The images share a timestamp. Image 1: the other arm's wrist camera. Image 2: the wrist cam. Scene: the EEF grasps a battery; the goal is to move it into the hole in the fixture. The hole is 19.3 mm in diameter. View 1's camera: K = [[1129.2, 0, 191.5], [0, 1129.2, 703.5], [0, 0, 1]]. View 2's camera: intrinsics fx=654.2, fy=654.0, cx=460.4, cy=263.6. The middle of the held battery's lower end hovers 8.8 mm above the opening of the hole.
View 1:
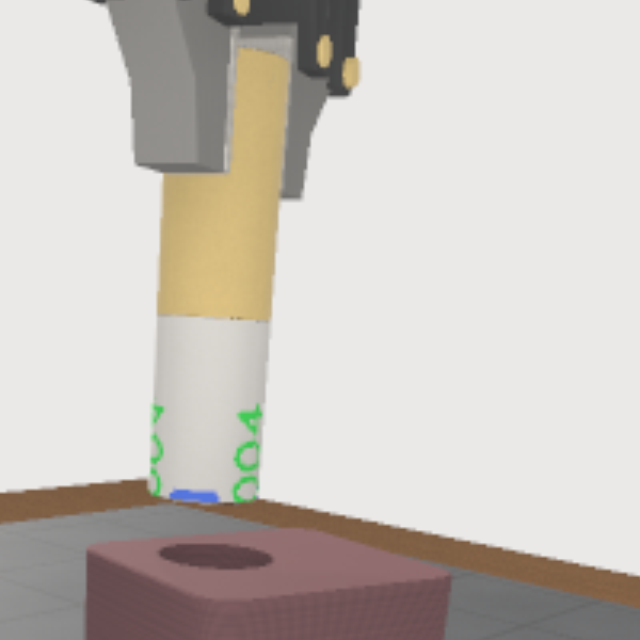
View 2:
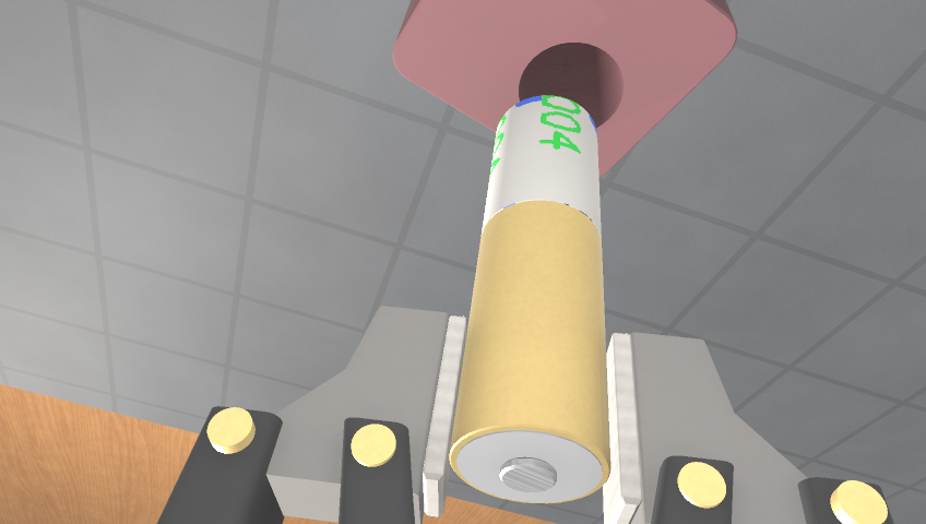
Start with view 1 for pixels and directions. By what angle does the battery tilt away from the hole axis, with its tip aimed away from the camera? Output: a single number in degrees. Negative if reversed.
-1
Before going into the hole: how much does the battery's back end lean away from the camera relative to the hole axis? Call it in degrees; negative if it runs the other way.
1
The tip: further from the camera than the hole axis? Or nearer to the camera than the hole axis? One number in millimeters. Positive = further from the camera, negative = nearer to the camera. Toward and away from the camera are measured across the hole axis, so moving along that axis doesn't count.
5.5
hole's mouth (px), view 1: [215, 555]
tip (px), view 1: [203, 495]
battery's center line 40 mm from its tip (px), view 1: [218, 239]
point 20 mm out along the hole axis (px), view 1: [223, 432]
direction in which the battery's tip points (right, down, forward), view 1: [-0.06, 0.95, 0.32]
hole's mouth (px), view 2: [570, 91]
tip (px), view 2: [546, 138]
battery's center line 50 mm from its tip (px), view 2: [534, 362]
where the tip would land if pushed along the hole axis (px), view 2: [546, 112]
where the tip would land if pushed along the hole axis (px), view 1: [200, 547]
